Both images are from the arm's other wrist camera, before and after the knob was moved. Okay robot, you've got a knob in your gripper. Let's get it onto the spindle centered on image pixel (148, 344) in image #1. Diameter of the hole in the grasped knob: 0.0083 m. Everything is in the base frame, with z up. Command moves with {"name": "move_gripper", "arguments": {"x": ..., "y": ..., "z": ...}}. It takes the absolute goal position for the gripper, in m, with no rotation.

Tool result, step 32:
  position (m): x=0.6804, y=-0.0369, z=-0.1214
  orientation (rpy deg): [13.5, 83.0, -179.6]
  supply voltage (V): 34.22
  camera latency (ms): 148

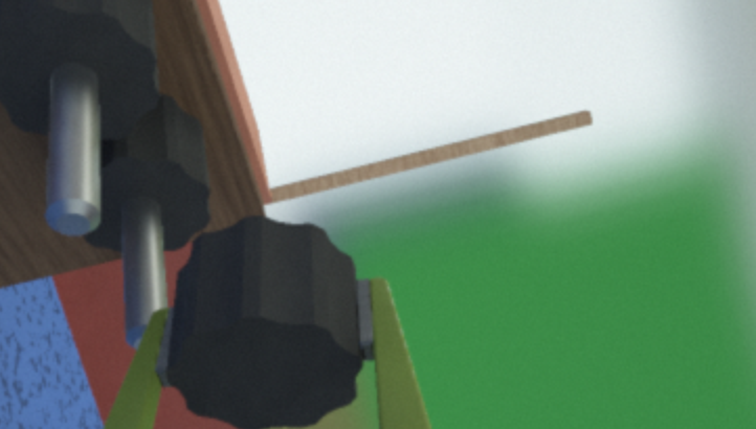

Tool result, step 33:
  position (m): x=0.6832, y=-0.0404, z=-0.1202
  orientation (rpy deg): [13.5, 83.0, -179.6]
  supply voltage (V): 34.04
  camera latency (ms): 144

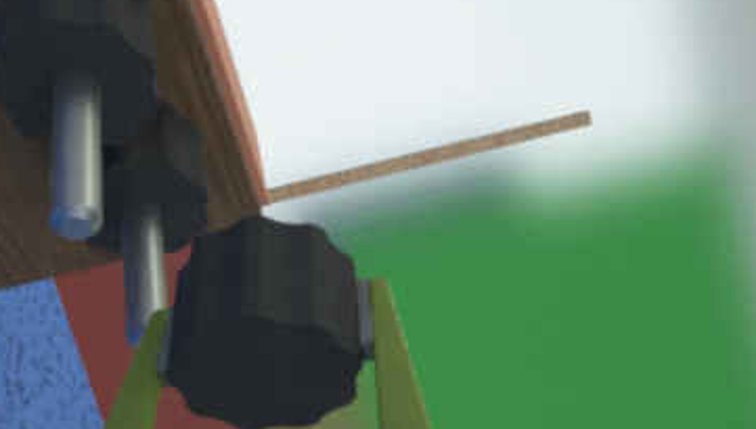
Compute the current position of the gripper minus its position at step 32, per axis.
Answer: x=0.0028, y=-0.0035, z=0.0012
